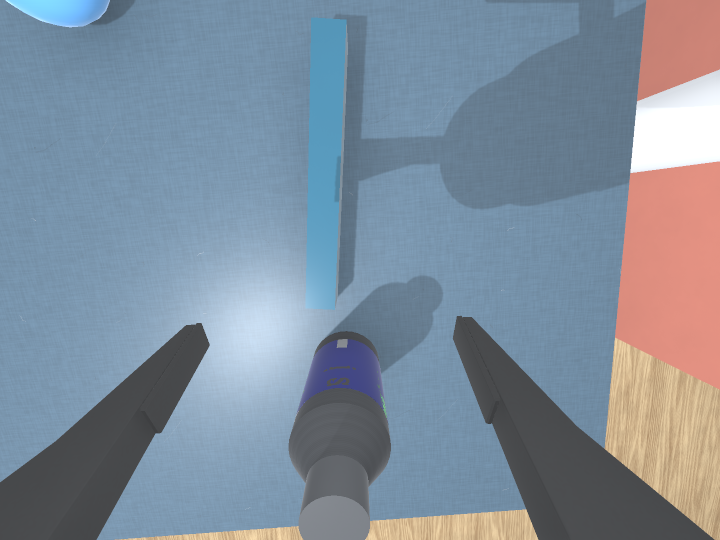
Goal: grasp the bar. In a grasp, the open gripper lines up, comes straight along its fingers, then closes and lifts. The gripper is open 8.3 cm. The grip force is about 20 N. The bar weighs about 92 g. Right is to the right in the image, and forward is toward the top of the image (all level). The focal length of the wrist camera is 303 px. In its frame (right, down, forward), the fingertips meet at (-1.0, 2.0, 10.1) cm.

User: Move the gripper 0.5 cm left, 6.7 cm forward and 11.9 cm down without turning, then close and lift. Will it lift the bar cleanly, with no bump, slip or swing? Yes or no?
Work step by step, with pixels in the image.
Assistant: Open fingertips: (274, 168) and (397, 165)
Their height above the table: 1.1 cm
Way in: clear.
The fingers overlap it by 2.2 cm from their tips.
Width at the pads: 2.0 cm
Once gripped, the pads press on it head-on.
Weight: about 92 g
Center of mass: (326, 179)
The pads can hold that.
Answer: Yes
